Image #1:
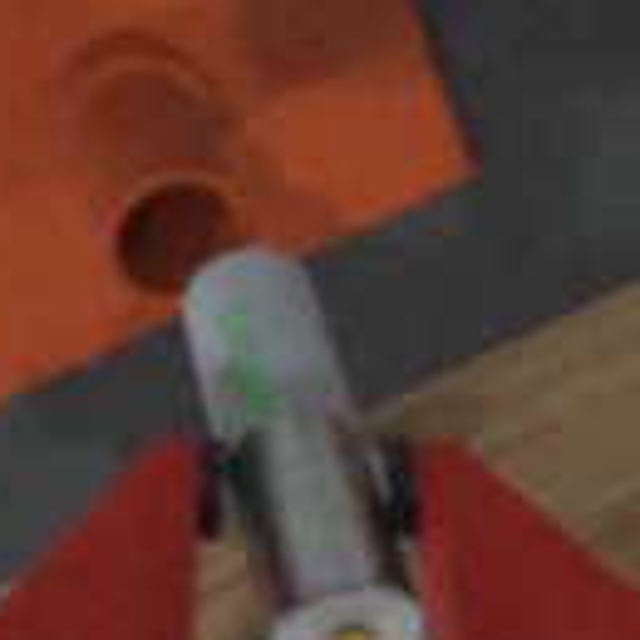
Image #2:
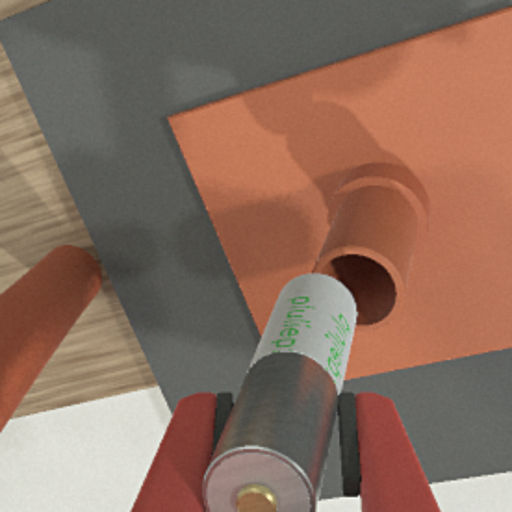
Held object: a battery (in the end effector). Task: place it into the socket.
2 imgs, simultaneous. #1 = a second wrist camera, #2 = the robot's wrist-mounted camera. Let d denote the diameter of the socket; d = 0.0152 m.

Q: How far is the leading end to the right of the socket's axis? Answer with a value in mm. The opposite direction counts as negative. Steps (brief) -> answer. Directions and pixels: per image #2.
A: Leading end at (316, 310), socket at (356, 290)
Gap along the axis ≈ 11.2 mm
Pushed straight in, it lands at (328, 278)
Its miss has a component of 30.1 px to the left
Scale that way ≈ 5.36 px/mm
Offset = 30.1 / 5.36 = 5.6 mm
Answer: -5.6

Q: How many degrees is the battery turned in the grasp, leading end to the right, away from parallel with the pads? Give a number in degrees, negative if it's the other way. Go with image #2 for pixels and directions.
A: 10

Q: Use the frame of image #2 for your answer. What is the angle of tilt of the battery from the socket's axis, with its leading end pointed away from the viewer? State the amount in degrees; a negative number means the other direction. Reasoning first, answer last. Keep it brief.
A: If it were straight, the battery would be seen about 34° from end-on
It's seen about 28° from end-on
Its rear end leans 34 - 28 = 6° toward the viewer, so its leading end points away from the viewer
Answer: 6

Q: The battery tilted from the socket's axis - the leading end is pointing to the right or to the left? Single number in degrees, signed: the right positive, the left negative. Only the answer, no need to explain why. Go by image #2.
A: -2

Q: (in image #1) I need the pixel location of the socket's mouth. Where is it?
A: (179, 240)

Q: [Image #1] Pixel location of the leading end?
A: (247, 298)

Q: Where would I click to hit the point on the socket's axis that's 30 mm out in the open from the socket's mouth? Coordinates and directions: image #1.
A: (240, 388)

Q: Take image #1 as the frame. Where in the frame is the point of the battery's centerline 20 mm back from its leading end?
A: (282, 417)

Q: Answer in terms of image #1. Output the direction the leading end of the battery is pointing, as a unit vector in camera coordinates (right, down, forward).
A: [-0.18, -0.65, 0.74]

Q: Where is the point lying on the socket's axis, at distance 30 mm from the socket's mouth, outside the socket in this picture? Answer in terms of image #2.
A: (325, 389)

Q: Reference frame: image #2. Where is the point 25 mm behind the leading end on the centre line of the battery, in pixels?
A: (292, 387)

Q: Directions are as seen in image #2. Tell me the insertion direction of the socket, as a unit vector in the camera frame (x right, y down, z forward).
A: [0.24, -0.28, 0.93]

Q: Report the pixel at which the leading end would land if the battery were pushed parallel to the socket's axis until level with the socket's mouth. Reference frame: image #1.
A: (224, 248)

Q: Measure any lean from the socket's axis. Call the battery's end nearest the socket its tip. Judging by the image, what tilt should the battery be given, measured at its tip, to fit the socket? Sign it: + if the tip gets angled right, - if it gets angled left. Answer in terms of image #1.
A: -5°

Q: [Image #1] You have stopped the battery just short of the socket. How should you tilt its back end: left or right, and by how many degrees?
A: Right, 5°
